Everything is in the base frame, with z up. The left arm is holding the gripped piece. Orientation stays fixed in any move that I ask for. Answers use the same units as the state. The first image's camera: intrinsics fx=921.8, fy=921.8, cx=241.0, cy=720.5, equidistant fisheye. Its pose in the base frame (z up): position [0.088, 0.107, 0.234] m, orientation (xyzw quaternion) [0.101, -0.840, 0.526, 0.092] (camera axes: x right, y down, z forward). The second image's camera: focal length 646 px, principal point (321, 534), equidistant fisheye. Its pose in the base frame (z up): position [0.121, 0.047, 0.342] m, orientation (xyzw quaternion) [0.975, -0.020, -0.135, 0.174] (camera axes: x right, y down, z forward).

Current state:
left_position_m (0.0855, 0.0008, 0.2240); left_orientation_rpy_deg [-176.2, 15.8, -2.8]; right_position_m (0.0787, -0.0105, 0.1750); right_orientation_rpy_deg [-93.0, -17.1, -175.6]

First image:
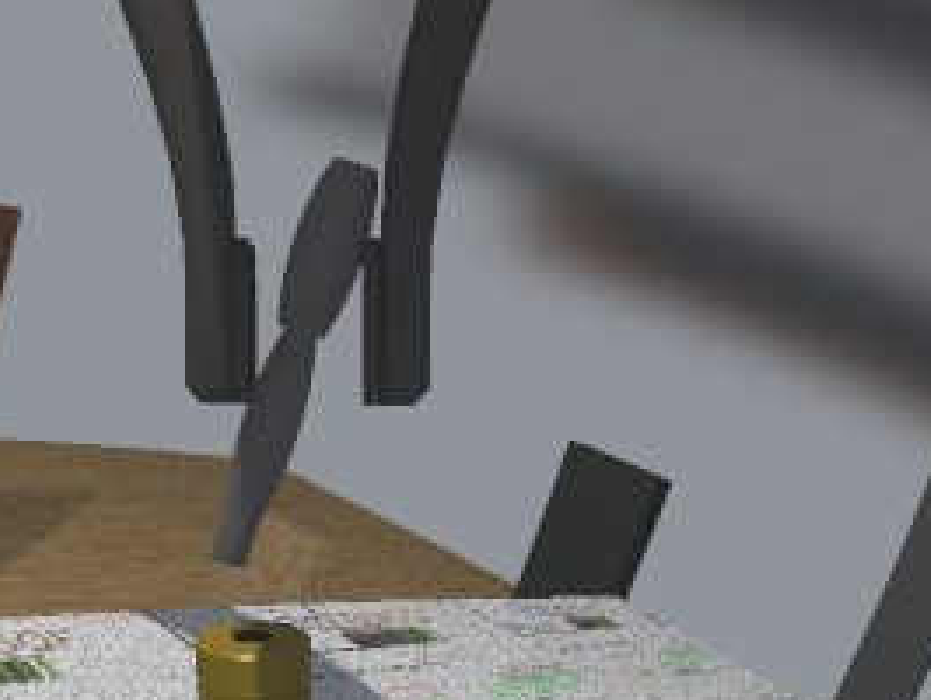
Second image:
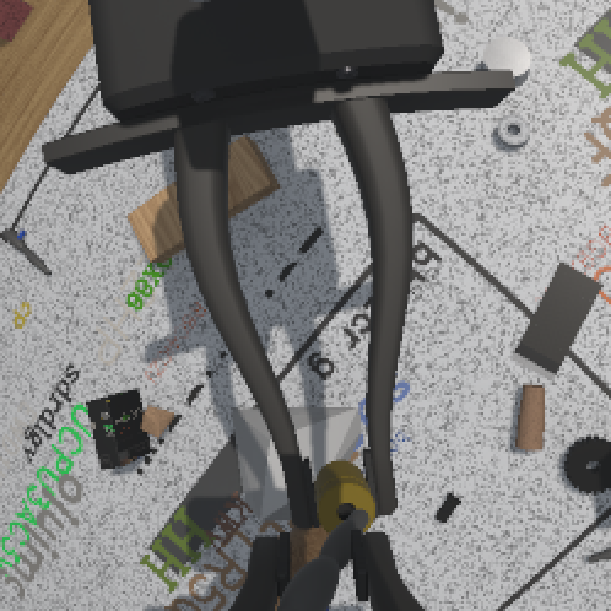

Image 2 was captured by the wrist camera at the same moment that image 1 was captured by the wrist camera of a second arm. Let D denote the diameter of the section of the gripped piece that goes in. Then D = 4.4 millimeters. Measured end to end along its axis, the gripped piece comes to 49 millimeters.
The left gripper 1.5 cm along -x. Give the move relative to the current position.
(-0.0150, 0.0000, 0.0000)

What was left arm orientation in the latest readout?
[-176.2, 15.8, -2.8]
